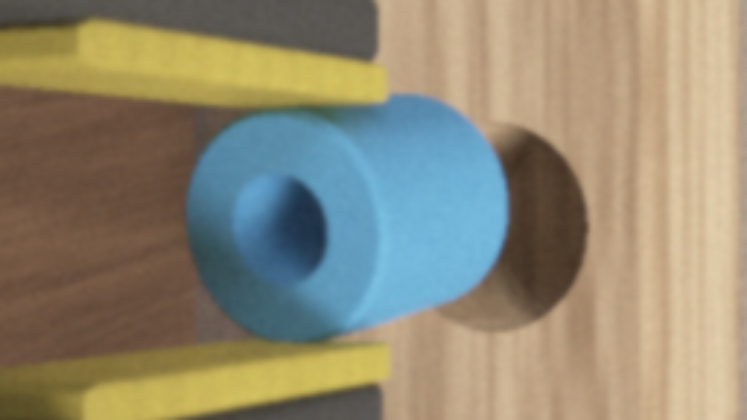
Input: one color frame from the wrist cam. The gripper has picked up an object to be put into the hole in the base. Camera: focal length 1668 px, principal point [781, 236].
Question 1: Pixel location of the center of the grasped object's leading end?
[411, 200]
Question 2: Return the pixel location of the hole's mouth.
[491, 227]
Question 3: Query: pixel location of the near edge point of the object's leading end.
[506, 200]
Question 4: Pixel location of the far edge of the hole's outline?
[397, 227]
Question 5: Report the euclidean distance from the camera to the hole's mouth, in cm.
13.4 cm
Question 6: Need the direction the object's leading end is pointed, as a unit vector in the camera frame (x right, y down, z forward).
[0.34, -0.14, 0.93]
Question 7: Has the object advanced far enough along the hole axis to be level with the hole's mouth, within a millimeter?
no
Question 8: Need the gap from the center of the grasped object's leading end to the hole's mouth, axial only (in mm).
18.7
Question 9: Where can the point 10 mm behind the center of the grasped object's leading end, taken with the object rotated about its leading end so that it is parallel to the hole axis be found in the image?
[329, 199]
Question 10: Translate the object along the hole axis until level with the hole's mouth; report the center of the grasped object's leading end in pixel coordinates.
[533, 201]
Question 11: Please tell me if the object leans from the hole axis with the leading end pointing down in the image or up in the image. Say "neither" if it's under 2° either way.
up
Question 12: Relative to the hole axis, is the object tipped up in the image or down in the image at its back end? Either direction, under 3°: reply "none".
down
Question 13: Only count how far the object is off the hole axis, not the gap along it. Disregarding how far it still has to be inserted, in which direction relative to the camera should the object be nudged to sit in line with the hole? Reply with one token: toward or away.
away
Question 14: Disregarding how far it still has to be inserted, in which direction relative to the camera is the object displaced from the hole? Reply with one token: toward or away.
toward
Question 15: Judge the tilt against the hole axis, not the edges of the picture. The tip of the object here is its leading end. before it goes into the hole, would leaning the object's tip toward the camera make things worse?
yes
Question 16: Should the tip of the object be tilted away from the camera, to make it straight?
Yes
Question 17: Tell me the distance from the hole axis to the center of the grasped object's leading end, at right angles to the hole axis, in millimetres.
4.1
